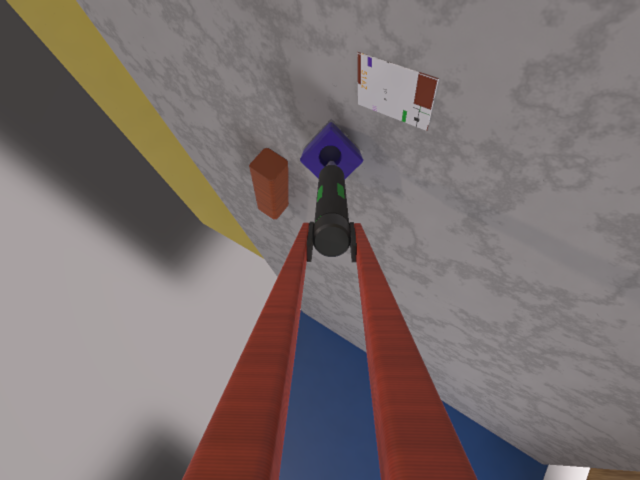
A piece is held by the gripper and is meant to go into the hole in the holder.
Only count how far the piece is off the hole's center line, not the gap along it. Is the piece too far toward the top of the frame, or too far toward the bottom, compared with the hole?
Too far toward the bottom
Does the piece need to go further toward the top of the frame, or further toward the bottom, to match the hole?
Further toward the top
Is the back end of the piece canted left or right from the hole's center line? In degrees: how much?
0°
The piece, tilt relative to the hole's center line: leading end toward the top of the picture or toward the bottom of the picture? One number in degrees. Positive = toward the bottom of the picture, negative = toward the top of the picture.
-4
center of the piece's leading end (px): [331, 160]
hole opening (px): [330, 156]
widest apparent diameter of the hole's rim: 23 px
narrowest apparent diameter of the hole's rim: 22 px
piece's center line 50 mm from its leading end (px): [331, 183]
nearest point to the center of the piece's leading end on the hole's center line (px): [330, 158]
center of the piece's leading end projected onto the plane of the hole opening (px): [331, 158]
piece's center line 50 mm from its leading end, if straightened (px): [331, 177]
